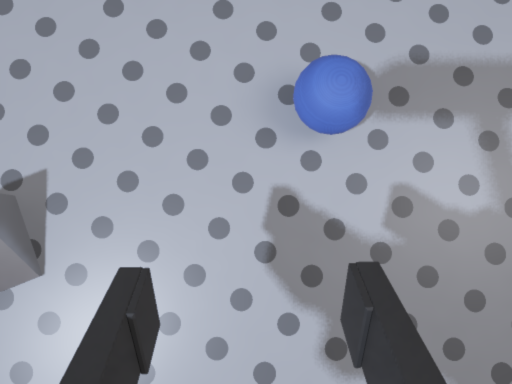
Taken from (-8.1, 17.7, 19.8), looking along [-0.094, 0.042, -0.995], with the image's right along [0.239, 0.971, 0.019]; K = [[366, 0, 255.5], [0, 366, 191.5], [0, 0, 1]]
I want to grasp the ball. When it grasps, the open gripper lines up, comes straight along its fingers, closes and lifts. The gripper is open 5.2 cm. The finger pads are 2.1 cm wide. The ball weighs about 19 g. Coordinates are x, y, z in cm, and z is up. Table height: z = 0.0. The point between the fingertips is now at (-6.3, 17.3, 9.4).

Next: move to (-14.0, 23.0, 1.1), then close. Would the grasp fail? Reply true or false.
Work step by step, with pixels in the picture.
Open fingertips: (272, 96) and (369, 95)
Their height above the table: 1.1 cm
Way in: clear.
The fingers overlap it by 2.8 cm from their tips.
Width at the pads: 3.8 cm
Once gripped, the pads press on it head-on.
Weight: about 19 g
Center of mass: (332, 95)
The pads can hold that.
Answer: false
